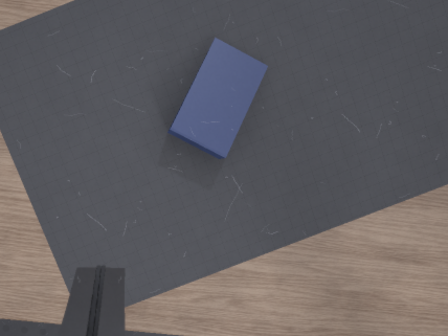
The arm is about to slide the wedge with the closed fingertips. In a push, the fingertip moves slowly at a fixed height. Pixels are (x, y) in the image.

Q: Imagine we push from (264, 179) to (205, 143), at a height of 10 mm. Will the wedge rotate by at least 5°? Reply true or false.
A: true
